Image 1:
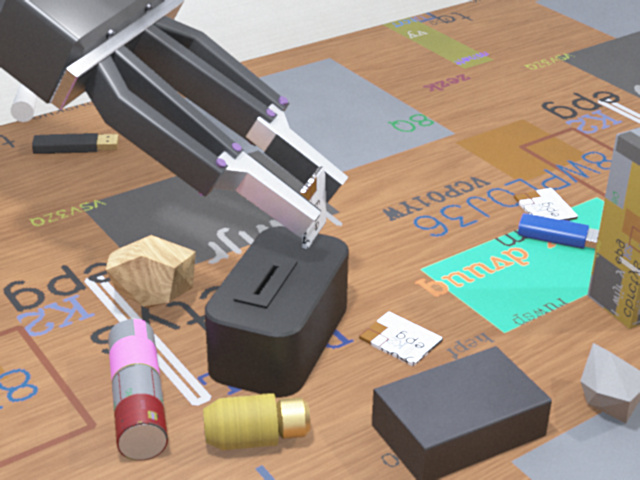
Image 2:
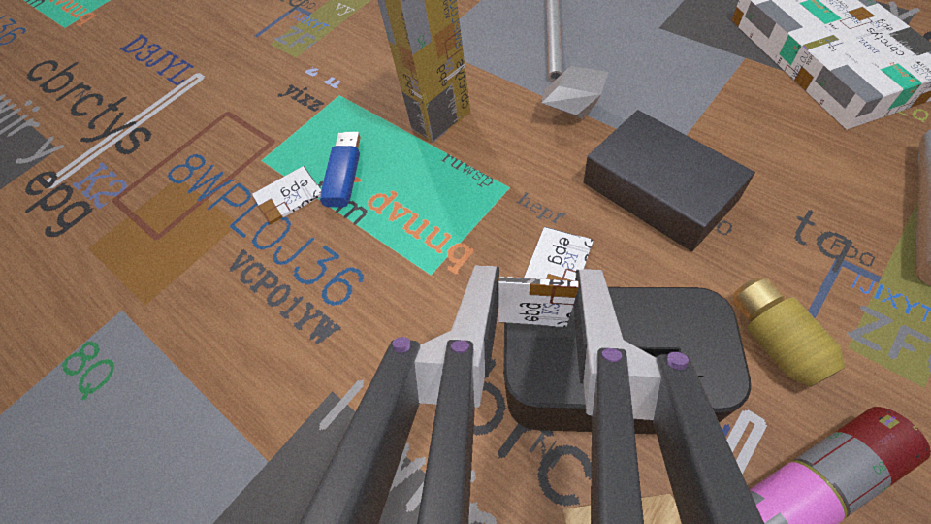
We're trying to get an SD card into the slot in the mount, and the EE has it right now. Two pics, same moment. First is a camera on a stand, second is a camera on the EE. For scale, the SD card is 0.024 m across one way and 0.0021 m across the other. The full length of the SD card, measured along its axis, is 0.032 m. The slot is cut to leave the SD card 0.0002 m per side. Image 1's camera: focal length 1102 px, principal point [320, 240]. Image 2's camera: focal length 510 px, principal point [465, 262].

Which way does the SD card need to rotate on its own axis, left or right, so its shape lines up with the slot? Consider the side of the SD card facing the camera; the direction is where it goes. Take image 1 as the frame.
Right
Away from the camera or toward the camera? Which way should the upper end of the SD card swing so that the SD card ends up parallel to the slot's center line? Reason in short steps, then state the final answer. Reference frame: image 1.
Bottom at [314, 235]
30 mm back along its center line: [312, 182]
If it were straight, that would be at [315, 181]
The difference has a component of 1.2 px toward the camera
At about 1.1 px/mm, that's 1.2 / 1.1 = 1.1 mm
Its upper end leans asin(1.1 / 30) = 2° that way, so its bottom points away from the camera
Final answer: Away
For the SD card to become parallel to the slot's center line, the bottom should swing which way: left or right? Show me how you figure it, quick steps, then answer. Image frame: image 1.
Bottom at [314, 235]
30 mm back along its center line: [312, 182]
If it were straight, that would be at [315, 181]
The difference has a component of 2.7 px left
At about 2.17 px/mm, that's 2.7 / 2.17 = 1.2 mm
Its upper end leans asin(1.2 / 30) = 2° that way, so its bottom points right
Final answer: Left
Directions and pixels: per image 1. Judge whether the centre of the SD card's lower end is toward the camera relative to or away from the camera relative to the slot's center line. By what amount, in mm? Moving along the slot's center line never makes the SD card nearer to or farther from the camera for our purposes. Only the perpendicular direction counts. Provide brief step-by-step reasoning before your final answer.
Image 1: bottom at [314, 235], slot at [266, 279]
Image 2: bottom at [532, 322], slot at [642, 351]
Let g be the gap along the axis, d the offset away from image 1's camera, and s the offset to the right in image 1
s ≈ 22.4 mm
In image 1 it looks 20.2 mm out along the axis: 0.81 g + 0.58 d - 0.02 s = 20.2
In image 2 it looks -9.2 mm out along the axis: 0.41 g - 0.72 d + 0.56 s = -9.2
Solving: g = 2.7 mm, d = 31.8 mm
Final answer: Away, 31.8 mm
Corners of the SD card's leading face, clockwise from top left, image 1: [322, 221], [326, 222], [306, 250], [302, 249]
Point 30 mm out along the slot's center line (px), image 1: [265, 223]
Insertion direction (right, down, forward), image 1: [-0.01, 0.83, 0.55]
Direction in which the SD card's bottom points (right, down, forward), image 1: [0.03, 0.81, 0.58]
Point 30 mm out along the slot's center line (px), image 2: [662, 315]
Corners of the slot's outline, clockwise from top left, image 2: [605, 347], [679, 349], [680, 356], [606, 354]
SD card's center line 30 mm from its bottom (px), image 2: [538, 284]
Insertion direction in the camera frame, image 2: [0.10, 0.51, 0.85]
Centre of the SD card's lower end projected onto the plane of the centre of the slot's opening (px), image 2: [532, 325]
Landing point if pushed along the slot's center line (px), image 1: [314, 240]
